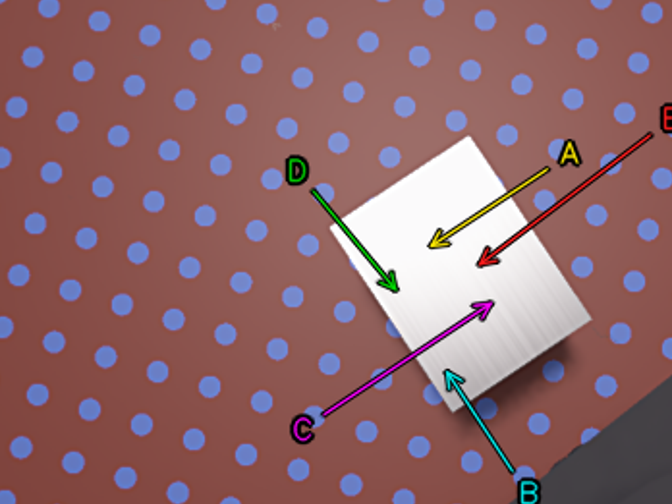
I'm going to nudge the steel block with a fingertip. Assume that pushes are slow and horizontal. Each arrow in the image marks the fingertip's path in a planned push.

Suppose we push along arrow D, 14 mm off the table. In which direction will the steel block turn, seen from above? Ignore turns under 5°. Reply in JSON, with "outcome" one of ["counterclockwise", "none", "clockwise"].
{"outcome": "counterclockwise"}
